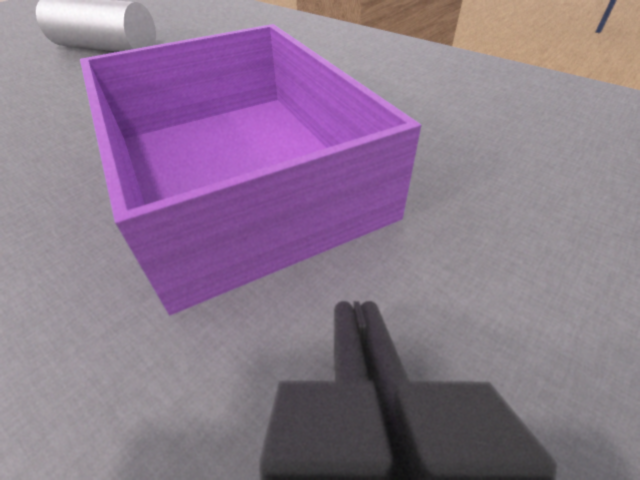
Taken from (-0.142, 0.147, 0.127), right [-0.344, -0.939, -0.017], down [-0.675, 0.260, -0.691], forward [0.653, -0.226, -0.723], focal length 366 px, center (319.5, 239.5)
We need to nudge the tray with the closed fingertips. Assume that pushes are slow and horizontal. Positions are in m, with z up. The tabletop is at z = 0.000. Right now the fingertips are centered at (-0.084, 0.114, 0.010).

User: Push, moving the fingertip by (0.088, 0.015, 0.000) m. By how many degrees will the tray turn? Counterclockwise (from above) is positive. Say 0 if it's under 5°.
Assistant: 0

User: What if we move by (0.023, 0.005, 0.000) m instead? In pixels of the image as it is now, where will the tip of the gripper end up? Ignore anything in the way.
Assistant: (320, 288)
